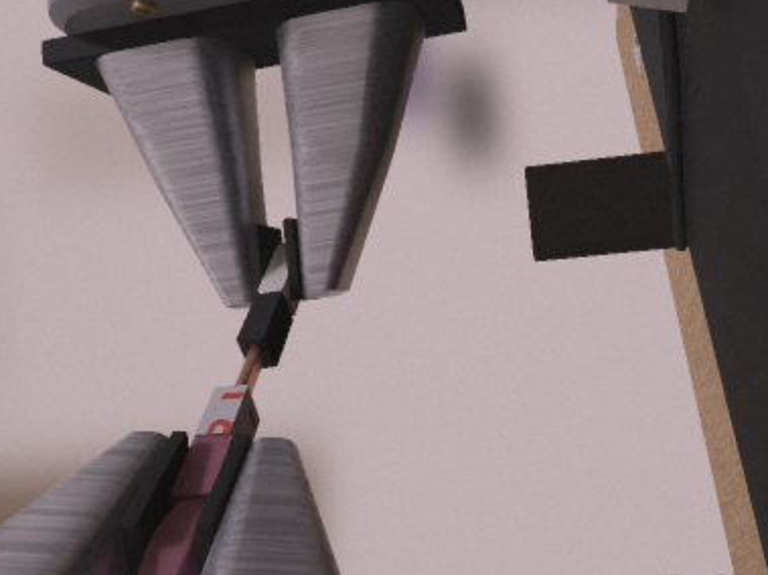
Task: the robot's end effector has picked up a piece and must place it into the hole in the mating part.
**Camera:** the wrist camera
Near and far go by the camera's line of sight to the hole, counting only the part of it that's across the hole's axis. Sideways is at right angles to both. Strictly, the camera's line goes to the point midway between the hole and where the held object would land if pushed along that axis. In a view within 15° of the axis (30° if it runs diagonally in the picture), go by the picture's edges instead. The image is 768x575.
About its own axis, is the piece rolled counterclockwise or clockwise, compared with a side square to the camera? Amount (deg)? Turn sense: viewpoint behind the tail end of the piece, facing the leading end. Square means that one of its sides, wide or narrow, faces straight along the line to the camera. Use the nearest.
Unclear from this view: probably between 10° counterclockwise and 38° counterclockwise. I'd look again from closer, or from another side.
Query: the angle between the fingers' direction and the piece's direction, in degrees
7
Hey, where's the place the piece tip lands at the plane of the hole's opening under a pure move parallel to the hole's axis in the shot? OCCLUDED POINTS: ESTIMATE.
[258, 350]
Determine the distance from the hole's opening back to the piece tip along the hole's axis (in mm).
0.2
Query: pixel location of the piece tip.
[258, 351]
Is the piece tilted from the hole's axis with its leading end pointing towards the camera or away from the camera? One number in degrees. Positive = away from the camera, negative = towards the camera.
+1
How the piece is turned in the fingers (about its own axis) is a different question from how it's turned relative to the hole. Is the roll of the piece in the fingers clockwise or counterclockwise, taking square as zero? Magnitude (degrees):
Can't tell exactly from this view: somewhere between 3° clockwise and 25° counterclockwise. A closer look or another angle would help.
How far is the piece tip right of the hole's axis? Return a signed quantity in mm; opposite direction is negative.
+0.1
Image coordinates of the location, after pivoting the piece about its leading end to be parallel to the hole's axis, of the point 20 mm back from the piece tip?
[222, 444]
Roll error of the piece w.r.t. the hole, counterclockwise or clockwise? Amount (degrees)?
Hard to tell from this view: somewhere between 24° clockwise and 4° counterclockwise. A closer look or another angle would help.
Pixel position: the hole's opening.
[256, 354]
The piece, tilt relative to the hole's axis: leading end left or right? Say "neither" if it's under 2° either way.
neither
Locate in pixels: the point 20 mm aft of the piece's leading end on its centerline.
[222, 443]
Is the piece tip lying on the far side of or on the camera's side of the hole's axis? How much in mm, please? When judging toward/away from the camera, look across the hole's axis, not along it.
1.1 mm to the camera's side
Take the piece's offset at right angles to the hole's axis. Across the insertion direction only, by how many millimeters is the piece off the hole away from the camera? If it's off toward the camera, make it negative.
-1.1 mm
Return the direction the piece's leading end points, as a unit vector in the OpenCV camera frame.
[0.00, -0.47, 0.88]
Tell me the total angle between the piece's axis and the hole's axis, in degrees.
1
